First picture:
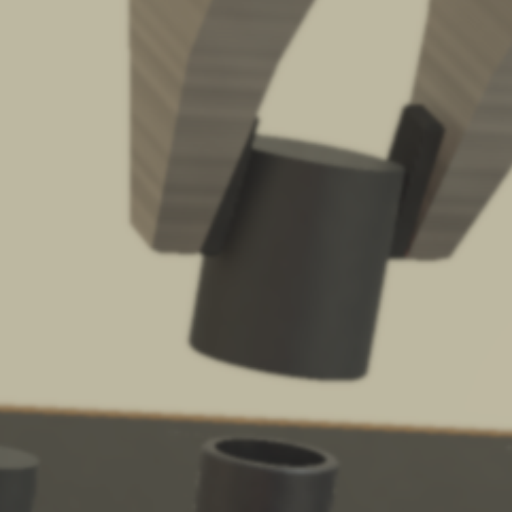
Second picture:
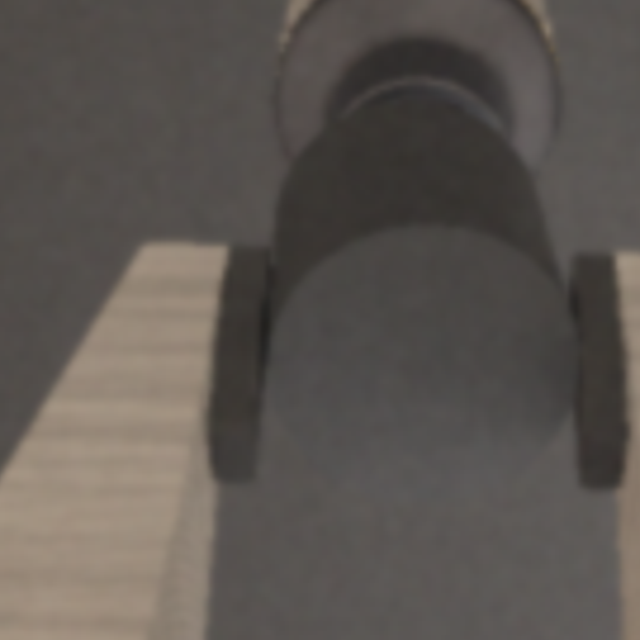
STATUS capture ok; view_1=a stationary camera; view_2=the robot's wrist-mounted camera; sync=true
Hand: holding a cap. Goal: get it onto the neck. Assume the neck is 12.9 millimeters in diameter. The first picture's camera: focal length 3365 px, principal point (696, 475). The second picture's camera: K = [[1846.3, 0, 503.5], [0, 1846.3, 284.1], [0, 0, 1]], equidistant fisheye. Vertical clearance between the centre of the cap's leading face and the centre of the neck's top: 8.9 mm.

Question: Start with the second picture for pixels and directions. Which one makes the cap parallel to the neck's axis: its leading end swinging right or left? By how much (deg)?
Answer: 2.7° right
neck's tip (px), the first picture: (270, 452)
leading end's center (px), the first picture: (277, 360)
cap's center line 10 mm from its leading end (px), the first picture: (296, 255)
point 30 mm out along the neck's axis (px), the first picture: (312, 137)
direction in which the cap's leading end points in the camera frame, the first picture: [-0.19, 0.97, 0.18]
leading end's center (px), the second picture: (407, 224)
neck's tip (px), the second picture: (418, 169)
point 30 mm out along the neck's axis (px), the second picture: (420, 377)
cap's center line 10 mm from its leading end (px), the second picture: (415, 291)
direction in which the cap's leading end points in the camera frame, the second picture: [-0.09, -0.42, 0.90]
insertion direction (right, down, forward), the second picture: [-0.05, -0.42, 0.91]
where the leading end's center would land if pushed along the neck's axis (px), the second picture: (407, 172)
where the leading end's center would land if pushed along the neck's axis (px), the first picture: (265, 453)
